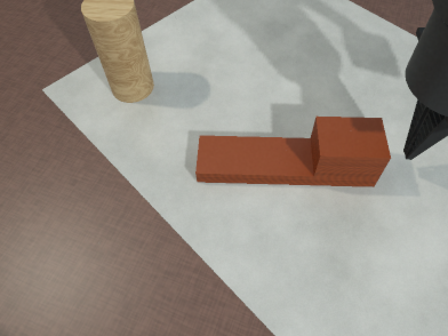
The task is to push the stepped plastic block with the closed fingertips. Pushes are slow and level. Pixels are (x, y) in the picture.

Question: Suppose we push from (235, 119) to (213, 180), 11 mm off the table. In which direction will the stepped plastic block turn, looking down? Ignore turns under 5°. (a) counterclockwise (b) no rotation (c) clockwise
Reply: a
